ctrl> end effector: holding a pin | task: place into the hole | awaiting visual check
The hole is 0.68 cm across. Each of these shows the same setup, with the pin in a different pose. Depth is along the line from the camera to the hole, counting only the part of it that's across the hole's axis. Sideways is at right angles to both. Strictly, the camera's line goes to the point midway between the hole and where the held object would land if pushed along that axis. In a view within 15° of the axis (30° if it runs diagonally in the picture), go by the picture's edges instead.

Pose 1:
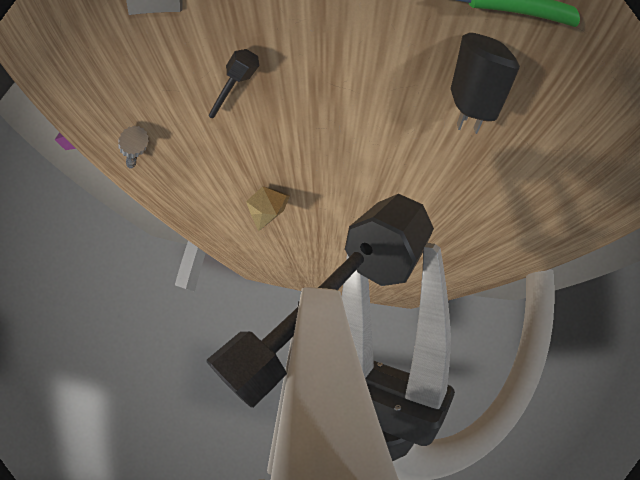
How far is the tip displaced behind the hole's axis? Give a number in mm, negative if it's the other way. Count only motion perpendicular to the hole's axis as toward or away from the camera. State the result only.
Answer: 0
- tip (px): [358, 257]
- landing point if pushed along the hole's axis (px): [366, 248]
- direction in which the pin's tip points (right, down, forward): [0.60, -0.47, 0.65]

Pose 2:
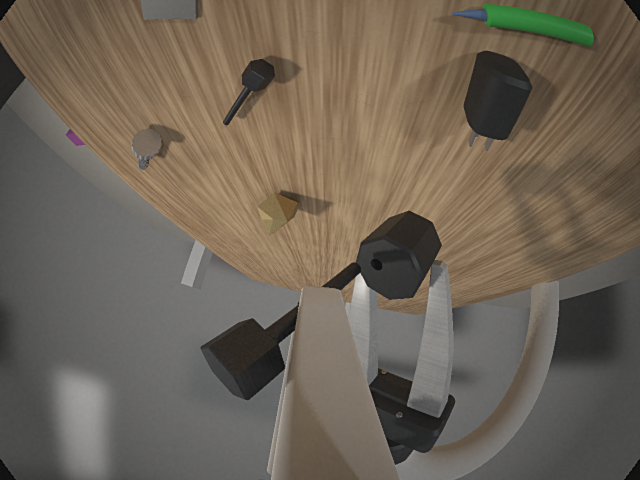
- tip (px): [355, 268]
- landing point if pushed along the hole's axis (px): [366, 256]
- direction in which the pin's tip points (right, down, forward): [0.58, -0.31, 0.75]

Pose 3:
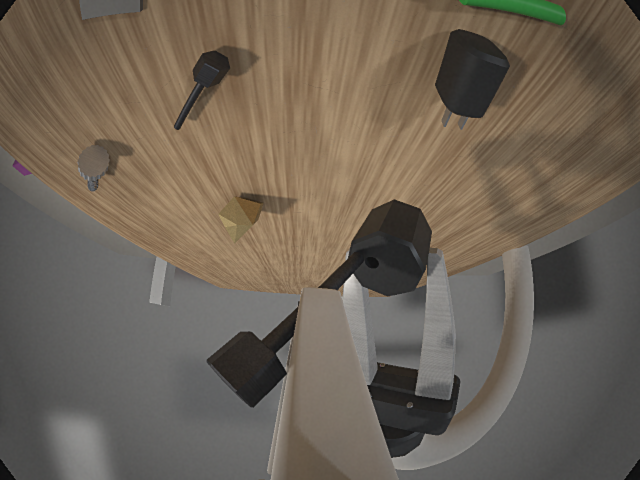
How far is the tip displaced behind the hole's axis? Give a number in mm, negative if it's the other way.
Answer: 0
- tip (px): [358, 257]
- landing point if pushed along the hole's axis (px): [359, 255]
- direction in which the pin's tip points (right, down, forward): [0.60, -0.47, 0.65]

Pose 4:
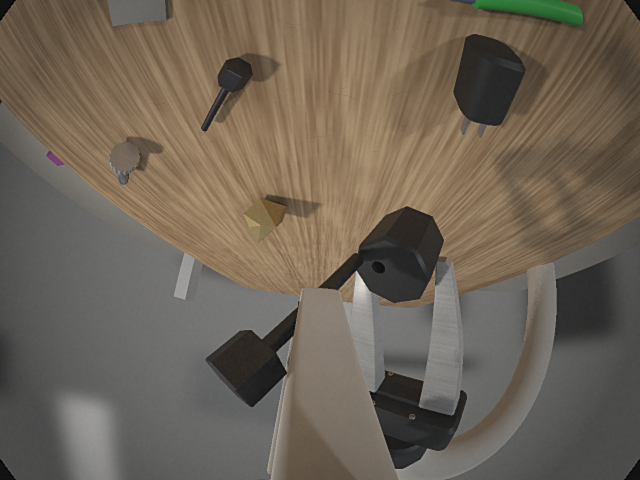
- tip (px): [357, 259]
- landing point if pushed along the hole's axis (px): [360, 255]
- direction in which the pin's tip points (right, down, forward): [0.60, -0.45, 0.67]

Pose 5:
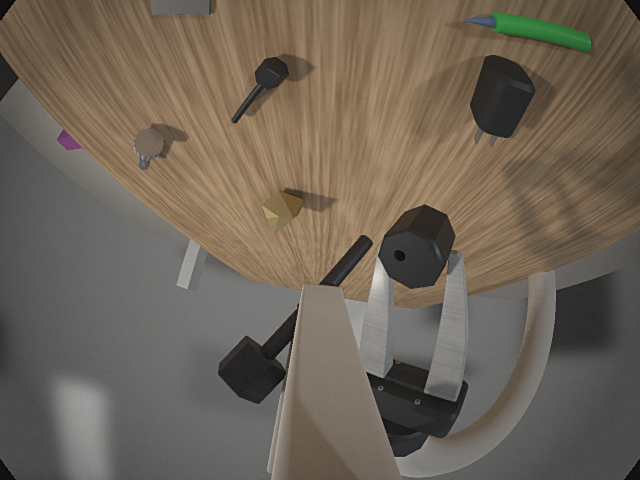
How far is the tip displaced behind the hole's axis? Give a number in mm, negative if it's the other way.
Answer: -15
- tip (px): [366, 240]
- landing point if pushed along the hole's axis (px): [390, 216]
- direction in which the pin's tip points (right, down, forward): [0.64, -0.68, 0.35]
